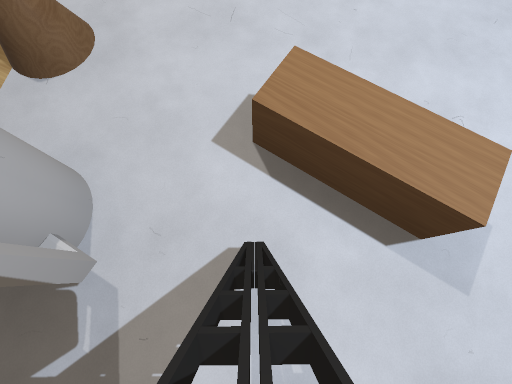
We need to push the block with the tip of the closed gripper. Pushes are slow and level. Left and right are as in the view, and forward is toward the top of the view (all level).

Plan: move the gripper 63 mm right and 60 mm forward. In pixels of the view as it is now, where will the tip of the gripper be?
(352, 153)

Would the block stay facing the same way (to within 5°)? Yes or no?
Yes

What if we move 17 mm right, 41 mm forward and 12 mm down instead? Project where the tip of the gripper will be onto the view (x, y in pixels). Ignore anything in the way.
(279, 186)

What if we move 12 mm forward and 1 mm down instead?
(254, 227)

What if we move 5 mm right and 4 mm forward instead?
(262, 242)
